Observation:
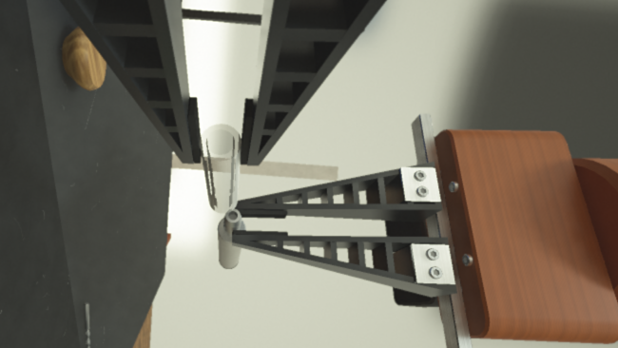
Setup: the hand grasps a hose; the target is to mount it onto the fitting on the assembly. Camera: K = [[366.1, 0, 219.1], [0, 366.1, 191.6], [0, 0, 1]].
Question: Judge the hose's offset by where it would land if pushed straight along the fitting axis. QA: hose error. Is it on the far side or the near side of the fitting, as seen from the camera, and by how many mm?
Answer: Far side, 5.4 mm
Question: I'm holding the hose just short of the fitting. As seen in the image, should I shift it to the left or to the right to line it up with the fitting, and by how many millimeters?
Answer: To the right, 5.0 mm
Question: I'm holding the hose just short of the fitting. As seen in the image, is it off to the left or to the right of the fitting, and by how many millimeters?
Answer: To the left, 5.0 mm
